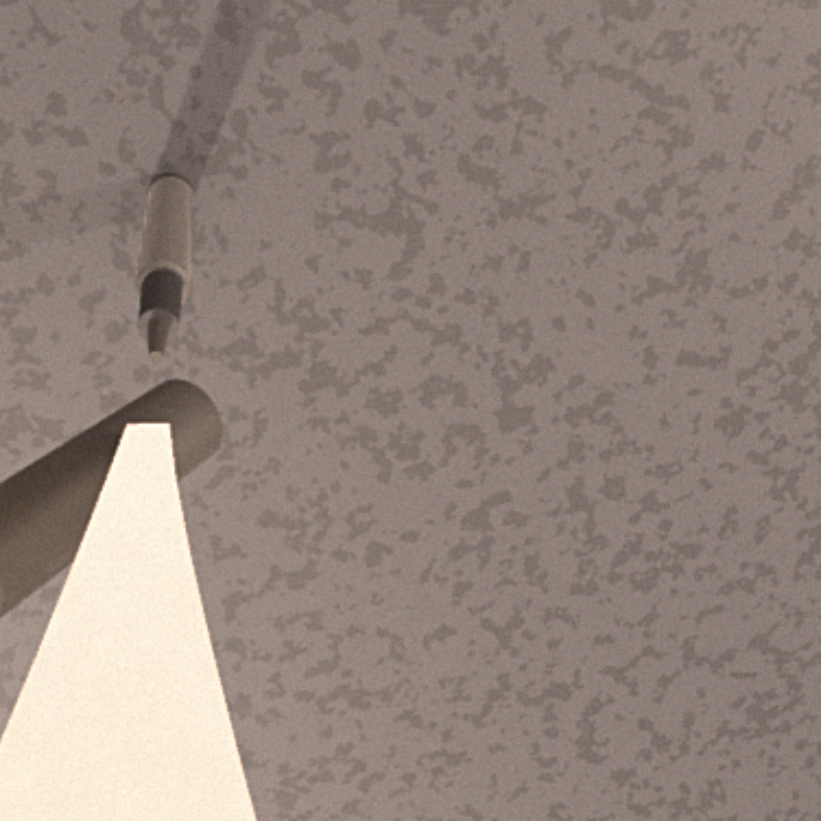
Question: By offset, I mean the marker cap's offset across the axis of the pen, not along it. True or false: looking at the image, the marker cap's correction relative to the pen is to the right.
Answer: False

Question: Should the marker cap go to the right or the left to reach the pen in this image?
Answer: The left

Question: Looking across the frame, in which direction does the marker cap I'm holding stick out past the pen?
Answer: To the right.

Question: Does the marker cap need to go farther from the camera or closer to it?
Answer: Closer to the camera, by 1.7 mm.

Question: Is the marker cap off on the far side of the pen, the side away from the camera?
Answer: Yes

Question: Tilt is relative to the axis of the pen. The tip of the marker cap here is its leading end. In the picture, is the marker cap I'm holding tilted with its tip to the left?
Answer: No
